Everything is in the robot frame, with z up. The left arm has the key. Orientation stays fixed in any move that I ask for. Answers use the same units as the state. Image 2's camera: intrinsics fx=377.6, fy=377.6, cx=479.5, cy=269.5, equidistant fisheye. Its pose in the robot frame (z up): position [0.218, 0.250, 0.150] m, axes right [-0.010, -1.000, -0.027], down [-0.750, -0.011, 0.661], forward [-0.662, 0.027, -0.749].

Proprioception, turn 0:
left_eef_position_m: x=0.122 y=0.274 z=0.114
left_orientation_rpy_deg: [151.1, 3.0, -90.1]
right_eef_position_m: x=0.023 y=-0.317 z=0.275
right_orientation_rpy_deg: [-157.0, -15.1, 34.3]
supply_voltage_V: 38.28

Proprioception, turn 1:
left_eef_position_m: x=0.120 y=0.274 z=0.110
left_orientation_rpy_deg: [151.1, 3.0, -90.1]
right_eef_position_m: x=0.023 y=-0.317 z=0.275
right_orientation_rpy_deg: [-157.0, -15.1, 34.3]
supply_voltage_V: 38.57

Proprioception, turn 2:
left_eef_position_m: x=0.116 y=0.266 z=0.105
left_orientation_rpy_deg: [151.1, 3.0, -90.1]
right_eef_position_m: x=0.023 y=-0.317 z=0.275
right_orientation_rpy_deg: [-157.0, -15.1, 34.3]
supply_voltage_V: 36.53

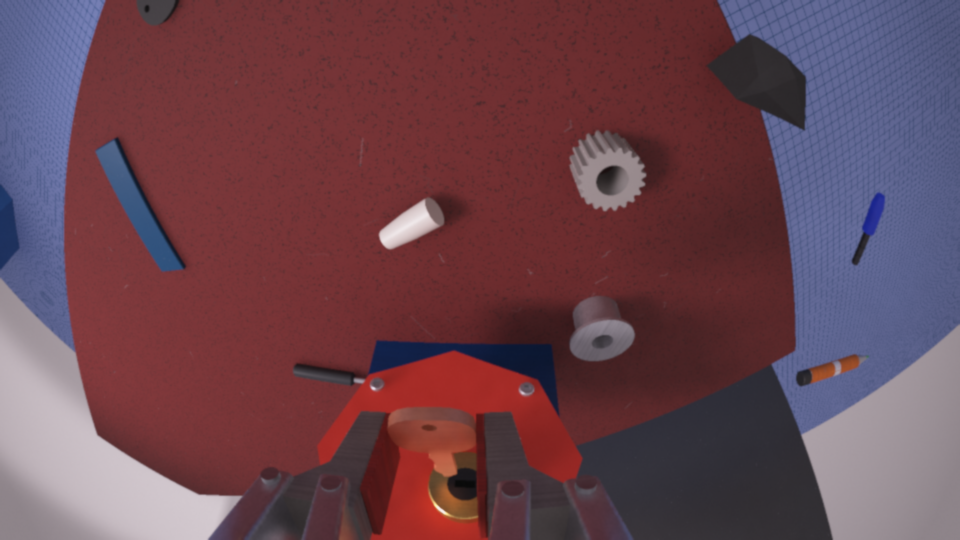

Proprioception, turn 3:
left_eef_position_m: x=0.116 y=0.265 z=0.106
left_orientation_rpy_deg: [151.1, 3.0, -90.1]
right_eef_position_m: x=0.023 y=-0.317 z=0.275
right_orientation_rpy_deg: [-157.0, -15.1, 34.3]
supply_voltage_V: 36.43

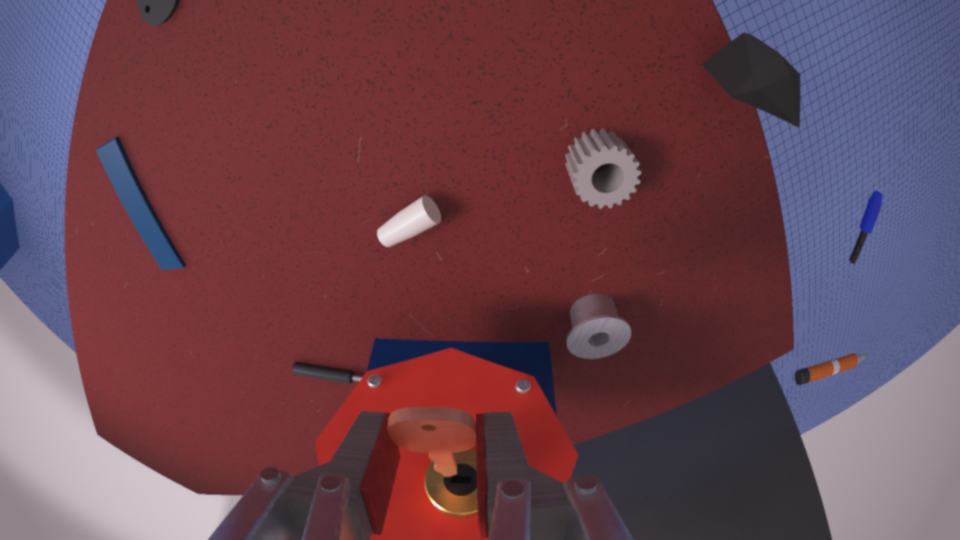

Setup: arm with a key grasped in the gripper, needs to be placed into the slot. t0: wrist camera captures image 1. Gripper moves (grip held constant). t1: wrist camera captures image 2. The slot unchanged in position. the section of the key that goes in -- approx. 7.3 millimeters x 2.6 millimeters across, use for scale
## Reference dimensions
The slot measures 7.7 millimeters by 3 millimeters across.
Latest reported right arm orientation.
[-157.0, -15.1, 34.3]
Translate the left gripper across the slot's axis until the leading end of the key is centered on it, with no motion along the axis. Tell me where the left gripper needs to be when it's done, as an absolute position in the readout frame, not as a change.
x=0.116 y=0.261 z=0.106
